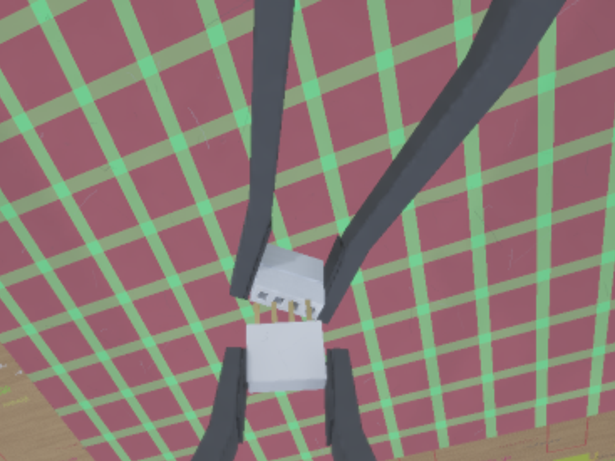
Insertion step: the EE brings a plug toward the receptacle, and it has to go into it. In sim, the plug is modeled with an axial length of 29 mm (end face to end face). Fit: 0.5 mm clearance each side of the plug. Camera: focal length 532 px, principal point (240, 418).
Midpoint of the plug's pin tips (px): (282, 302)
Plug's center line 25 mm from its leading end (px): (286, 375)
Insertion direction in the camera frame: [0.09, -0.78, 0.62]
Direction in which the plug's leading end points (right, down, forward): [-0.01, -0.90, 0.44]
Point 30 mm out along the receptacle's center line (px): (282, 376)
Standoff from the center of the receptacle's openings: 1.0 mm
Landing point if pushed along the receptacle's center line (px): (282, 300)
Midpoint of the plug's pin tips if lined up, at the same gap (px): (286, 305)

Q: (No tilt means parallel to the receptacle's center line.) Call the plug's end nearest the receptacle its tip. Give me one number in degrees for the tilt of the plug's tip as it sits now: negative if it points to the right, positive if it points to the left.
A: +6°

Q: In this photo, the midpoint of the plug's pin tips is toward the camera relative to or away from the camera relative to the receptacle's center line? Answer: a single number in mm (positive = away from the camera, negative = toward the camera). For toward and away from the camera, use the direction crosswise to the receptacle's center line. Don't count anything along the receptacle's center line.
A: -1.1

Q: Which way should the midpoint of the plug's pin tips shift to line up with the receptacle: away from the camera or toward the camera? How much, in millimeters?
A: Away, 1.1 mm

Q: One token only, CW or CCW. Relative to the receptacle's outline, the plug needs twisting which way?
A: CW

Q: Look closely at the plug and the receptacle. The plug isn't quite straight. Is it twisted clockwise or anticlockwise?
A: anticlockwise

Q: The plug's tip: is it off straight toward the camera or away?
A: Toward, by 13°.

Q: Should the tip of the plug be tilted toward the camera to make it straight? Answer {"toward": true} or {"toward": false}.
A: {"toward": false}
